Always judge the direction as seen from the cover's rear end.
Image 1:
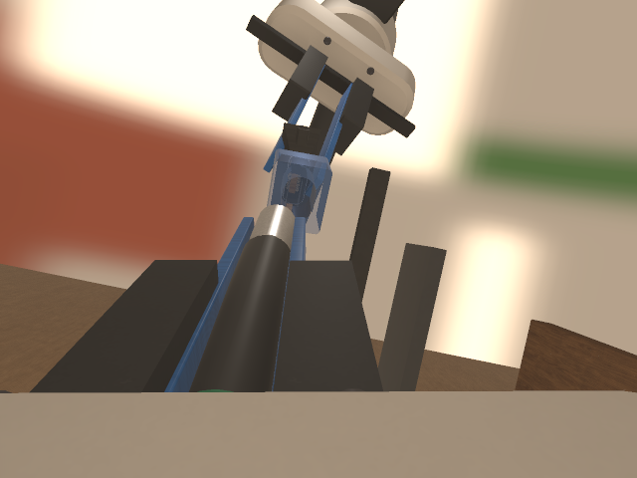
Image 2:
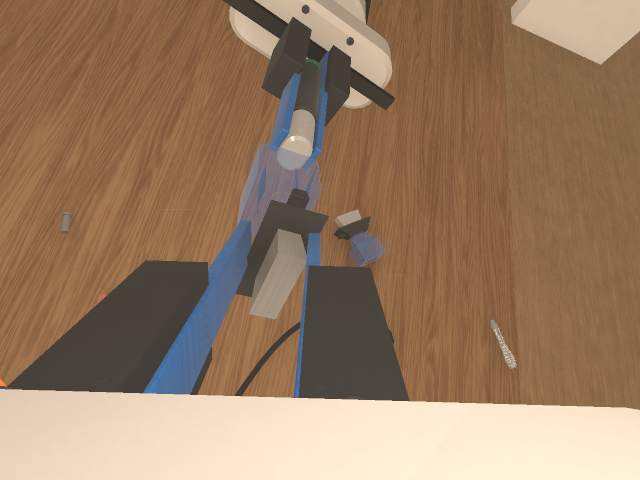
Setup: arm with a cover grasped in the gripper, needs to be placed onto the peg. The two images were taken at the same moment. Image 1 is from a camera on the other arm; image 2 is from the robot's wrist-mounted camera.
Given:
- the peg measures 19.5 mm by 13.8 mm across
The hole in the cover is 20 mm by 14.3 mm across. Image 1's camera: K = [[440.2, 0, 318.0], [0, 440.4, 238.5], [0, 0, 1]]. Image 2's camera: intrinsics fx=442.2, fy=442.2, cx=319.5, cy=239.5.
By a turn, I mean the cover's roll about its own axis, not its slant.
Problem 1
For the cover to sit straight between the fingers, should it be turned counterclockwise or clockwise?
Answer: Counterclockwise
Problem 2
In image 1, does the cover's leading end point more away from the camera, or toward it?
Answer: Toward
